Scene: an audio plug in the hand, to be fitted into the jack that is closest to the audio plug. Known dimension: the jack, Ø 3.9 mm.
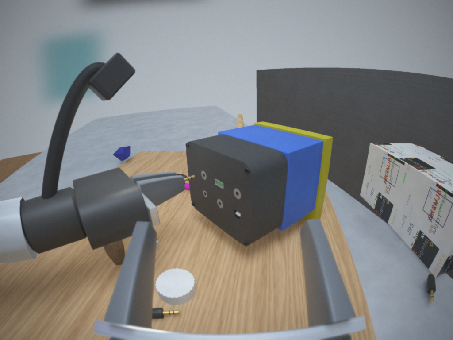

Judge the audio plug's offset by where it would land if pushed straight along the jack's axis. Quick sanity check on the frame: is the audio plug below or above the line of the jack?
Above
